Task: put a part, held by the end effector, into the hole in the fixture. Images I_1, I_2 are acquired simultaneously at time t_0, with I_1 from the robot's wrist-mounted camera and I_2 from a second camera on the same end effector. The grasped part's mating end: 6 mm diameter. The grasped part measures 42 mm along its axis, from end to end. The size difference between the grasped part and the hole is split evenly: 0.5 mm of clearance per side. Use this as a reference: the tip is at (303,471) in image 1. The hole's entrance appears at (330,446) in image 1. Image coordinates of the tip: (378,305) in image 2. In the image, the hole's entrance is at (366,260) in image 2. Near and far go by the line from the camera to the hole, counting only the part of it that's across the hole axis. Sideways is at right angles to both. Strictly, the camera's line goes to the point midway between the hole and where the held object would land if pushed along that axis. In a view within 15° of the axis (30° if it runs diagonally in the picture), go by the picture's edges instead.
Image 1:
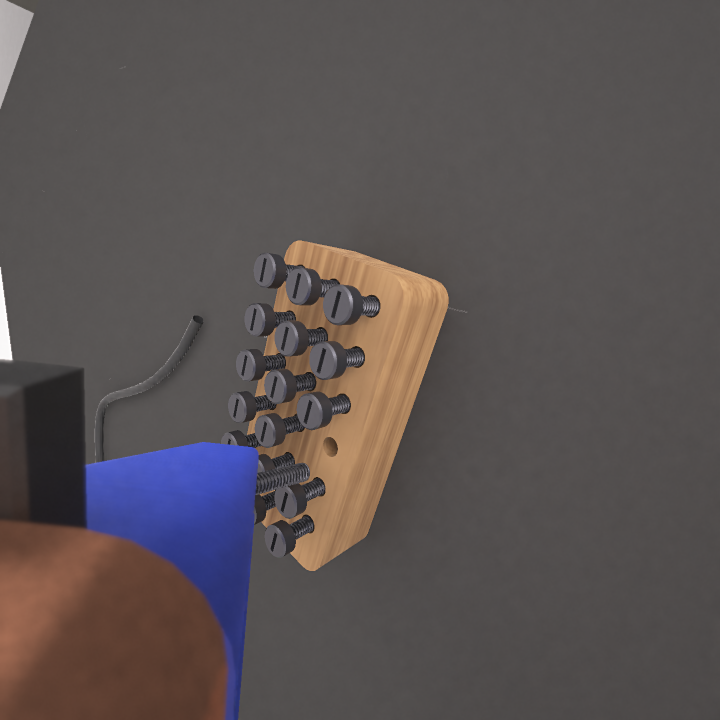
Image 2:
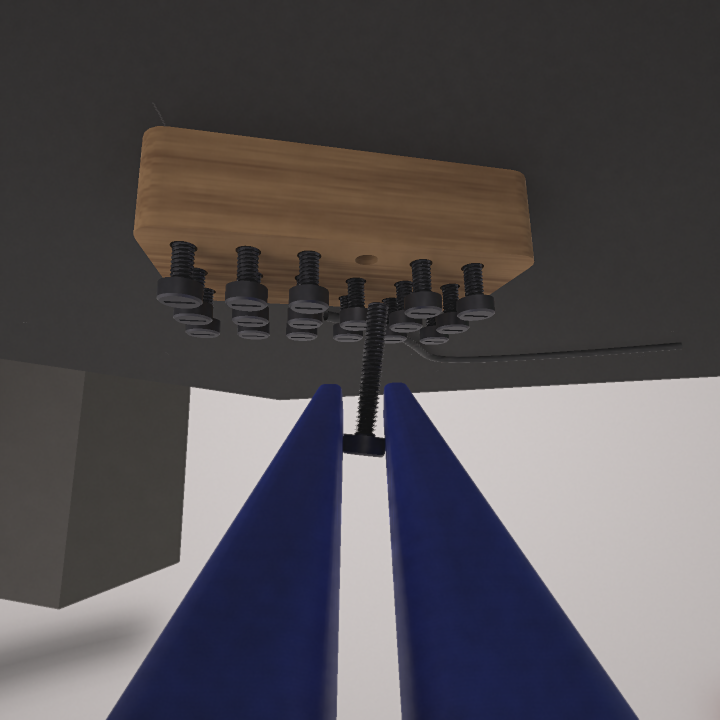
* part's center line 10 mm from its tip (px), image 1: (279,478)
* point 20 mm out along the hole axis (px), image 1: (286,462)
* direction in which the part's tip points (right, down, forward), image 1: [0.60, 0.04, 0.80]
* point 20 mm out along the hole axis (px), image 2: (368,324)
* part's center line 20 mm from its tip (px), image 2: (371,374)
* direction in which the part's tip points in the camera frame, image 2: [0.11, -0.97, 0.21]
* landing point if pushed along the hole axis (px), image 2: (376,254)
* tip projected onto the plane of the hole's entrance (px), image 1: (337,458)
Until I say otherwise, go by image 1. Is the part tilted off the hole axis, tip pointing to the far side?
yes
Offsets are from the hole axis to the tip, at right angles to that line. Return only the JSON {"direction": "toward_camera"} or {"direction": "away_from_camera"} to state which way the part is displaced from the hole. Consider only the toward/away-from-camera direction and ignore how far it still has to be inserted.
{"direction": "toward_camera"}
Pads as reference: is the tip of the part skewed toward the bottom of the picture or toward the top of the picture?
down
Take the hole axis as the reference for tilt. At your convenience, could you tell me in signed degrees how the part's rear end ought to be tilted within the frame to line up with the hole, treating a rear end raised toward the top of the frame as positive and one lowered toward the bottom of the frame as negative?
-5°
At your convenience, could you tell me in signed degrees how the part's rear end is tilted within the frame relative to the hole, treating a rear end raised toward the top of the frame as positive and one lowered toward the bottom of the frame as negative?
+5°
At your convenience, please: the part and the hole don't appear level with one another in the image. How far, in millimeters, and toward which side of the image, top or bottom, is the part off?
Toward the bottom, 4.6 mm
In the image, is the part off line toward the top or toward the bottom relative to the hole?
Toward the bottom
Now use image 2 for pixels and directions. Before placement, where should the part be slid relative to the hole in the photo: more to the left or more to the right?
It should be slid more to the left.
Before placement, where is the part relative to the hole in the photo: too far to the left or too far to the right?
It's too far to the right.
